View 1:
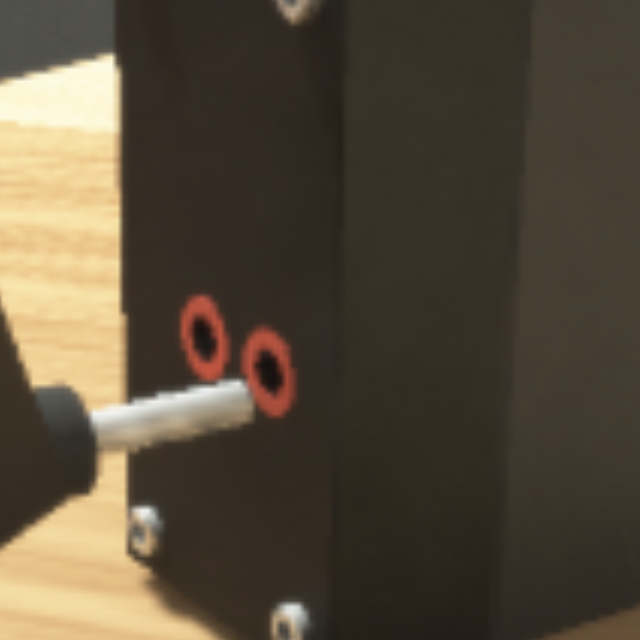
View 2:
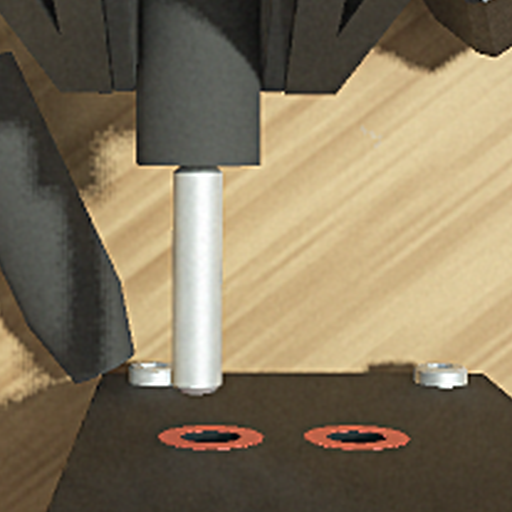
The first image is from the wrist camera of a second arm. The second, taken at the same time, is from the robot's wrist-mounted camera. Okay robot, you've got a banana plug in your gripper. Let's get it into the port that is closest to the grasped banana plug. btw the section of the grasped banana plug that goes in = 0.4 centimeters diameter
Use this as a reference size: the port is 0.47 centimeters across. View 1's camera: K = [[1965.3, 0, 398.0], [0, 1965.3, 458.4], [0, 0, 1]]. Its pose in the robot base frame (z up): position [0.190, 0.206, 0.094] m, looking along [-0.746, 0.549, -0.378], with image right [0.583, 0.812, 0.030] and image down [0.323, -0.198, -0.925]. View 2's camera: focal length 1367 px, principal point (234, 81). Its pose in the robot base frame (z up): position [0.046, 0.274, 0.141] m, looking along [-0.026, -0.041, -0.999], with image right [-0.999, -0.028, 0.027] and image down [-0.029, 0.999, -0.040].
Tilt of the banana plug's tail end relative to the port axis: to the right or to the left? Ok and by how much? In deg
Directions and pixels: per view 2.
0 degrees
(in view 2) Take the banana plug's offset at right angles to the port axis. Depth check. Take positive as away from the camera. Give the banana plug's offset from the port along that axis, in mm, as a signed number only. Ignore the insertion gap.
+2
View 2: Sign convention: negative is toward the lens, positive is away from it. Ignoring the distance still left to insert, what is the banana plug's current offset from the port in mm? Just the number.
2
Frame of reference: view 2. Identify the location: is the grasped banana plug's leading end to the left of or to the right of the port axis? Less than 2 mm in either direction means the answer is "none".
none
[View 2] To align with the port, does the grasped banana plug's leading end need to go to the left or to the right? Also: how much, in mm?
right, 1 mm
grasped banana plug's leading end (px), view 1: (246, 400)
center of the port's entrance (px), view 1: (269, 372)
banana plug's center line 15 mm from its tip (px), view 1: (101, 433)
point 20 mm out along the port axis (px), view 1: (77, 413)
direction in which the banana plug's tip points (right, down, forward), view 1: [0.80, -0.20, 0.56]
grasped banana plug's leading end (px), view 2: (196, 390)
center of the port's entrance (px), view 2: (210, 437)
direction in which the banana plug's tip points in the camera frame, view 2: [-0.01, 1.00, -0.04]
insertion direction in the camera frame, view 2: [-0.01, 1.00, -0.04]
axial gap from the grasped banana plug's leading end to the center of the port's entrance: 3 mm
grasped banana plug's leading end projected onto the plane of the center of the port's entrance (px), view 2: (195, 432)
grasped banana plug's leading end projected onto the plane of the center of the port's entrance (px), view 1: (276, 394)
